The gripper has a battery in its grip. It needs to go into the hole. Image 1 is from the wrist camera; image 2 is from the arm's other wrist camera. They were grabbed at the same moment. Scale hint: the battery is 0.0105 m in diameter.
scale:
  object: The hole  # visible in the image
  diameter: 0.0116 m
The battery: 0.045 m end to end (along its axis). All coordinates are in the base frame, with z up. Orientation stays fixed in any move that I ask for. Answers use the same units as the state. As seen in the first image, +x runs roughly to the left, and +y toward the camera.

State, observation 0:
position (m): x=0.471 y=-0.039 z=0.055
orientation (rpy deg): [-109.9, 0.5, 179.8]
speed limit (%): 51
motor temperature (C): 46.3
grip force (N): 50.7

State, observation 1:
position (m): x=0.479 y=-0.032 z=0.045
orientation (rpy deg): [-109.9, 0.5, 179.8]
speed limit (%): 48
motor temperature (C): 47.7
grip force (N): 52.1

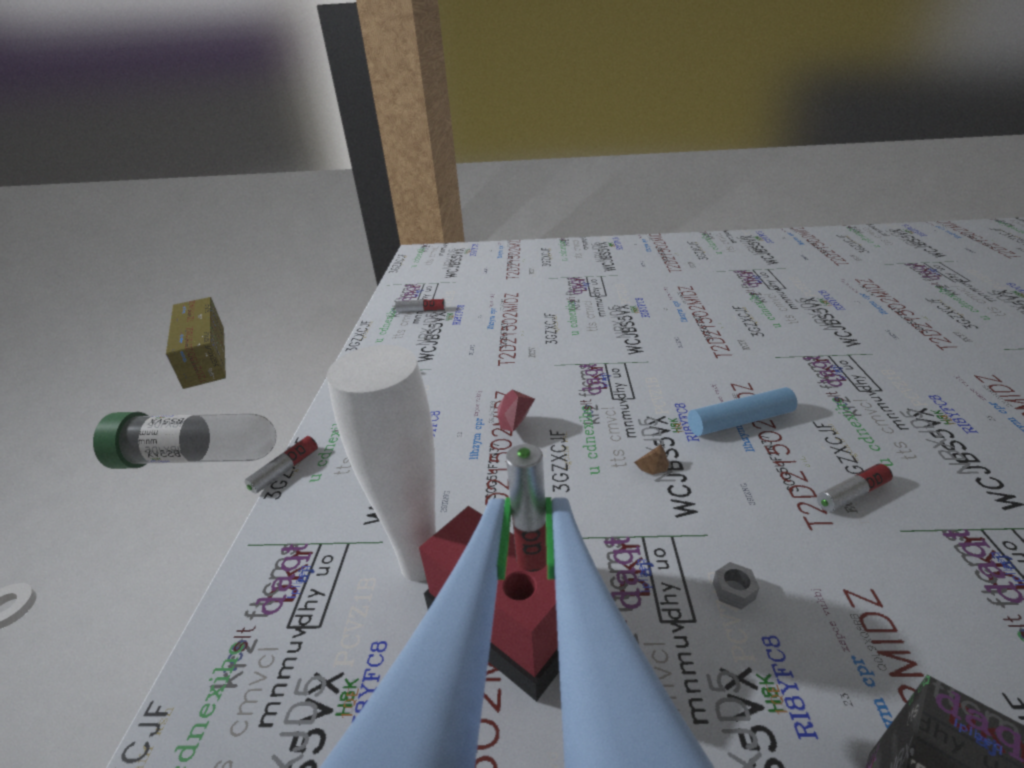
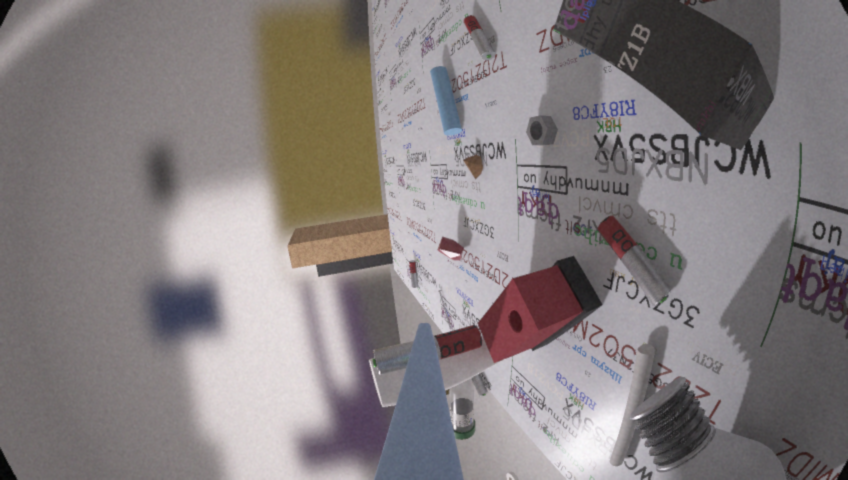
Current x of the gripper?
0.479
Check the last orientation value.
[-109.9, 0.5, 179.8]
